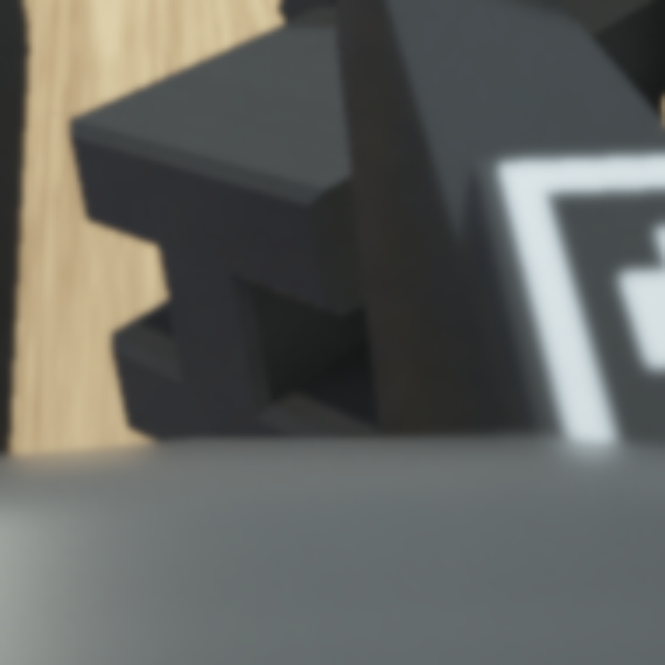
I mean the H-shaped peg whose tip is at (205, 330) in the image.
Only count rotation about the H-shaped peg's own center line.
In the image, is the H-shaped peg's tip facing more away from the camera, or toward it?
Toward
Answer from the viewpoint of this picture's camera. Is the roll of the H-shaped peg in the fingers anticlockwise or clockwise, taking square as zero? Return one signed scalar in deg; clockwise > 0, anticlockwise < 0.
-27
